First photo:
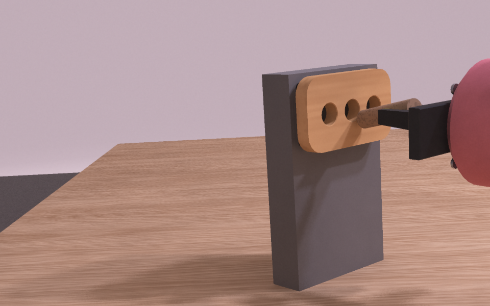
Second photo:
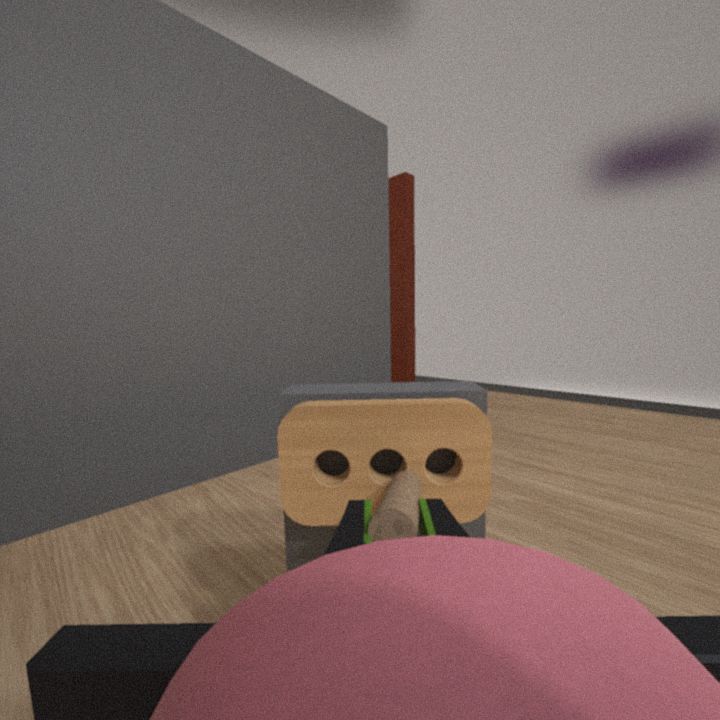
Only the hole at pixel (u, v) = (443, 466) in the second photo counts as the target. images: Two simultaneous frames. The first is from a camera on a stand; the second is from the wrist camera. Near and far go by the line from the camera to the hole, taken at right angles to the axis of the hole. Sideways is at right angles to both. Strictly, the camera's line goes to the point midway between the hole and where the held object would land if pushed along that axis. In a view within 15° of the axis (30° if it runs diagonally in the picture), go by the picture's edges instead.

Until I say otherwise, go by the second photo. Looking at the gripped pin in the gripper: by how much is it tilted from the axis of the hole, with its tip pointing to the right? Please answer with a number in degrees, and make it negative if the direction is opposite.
5

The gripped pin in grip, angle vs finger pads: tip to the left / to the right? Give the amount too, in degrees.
10° right

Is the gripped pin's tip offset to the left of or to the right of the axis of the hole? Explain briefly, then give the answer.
Tip at (406, 487), hole at (443, 466)
Gap along the axis ≈ 2.9 mm
Pushed straight in, it lands at (405, 483)
Its miss has a component of 41.6 px to the left
Scale that way ≈ 3.23 px/mm
Offset = 41.6 / 3.23 = 12.9 mm
Answer: Left

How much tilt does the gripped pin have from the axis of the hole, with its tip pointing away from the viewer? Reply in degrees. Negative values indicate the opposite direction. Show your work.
Tip at (406, 487)
30 mm back along its center line: (396, 519)
If it were straight, that would be at (420, 548)
The difference has a component of 32.3 px toward the viewer
At about 4.26 px/mm, that's 32.3 / 4.26 = 7.6 mm
Its tail end leans asin(7.6 / 30) = 15° that way, so its tip points away from the viewer
Answer: 15

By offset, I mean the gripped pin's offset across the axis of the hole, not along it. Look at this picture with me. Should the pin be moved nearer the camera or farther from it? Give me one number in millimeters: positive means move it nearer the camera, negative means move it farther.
+1.1 mm

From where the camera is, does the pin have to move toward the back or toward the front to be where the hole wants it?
front
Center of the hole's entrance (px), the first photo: (373, 106)
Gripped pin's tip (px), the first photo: (364, 119)
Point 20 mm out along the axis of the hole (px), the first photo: (404, 108)
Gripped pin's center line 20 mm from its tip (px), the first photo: (389, 113)
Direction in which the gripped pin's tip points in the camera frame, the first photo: [-0.50, 0.10, 0.86]
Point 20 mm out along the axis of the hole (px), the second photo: (459, 497)
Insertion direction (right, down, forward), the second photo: [0.01, -0.11, 0.99]
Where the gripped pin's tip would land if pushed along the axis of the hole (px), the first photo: (359, 119)

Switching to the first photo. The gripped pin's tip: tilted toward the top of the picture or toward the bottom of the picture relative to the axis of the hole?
Down

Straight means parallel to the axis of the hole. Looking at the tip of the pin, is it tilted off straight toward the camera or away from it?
Away
